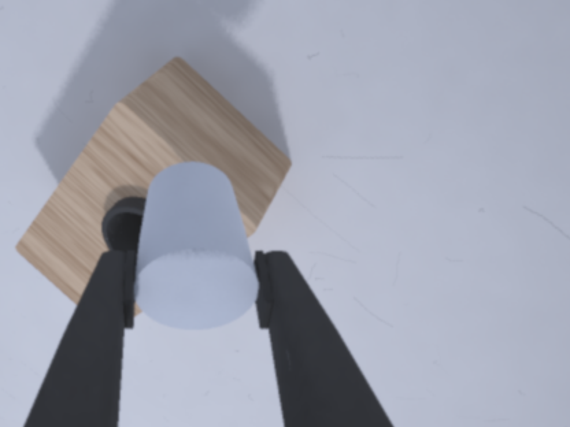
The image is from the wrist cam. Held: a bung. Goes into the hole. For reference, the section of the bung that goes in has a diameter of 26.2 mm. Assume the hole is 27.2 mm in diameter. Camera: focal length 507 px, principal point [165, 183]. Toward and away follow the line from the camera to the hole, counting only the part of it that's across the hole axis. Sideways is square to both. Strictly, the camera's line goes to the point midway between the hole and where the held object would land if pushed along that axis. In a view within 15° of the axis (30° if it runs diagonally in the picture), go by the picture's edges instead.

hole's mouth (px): [140, 244]
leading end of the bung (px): [190, 196]
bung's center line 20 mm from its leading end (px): [193, 248]
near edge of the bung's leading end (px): [210, 165]
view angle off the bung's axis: 40 deg
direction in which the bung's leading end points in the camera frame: [0.00, -0.62, 0.79]
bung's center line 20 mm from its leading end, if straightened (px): [156, 240]
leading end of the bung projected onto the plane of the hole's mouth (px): [201, 181]
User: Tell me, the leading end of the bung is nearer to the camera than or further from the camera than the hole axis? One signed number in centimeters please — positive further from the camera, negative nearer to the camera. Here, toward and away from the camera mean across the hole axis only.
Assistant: -3.98
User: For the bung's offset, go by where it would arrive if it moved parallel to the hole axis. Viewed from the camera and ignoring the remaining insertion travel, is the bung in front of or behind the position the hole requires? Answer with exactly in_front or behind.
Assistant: in_front
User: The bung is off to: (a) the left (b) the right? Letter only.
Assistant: b
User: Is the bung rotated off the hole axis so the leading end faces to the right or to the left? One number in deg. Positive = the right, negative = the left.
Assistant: -24
